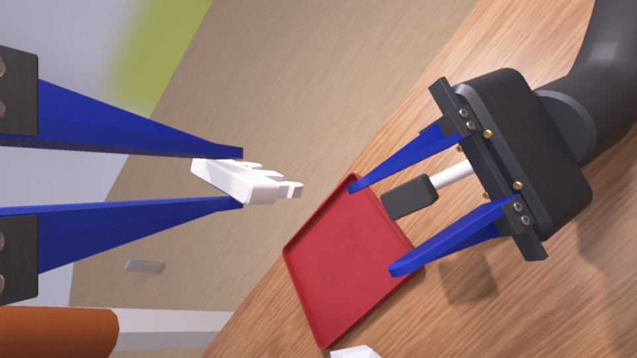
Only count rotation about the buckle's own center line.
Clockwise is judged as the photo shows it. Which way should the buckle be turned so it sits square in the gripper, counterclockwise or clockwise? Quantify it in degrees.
19.3° counterclockwise
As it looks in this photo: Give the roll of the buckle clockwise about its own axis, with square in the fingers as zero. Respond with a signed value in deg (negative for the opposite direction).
19.3
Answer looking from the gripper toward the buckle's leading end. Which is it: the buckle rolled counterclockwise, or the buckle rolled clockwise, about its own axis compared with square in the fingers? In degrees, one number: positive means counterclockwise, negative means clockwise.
-19.3
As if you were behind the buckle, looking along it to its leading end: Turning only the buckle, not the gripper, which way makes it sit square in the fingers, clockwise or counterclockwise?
counterclockwise
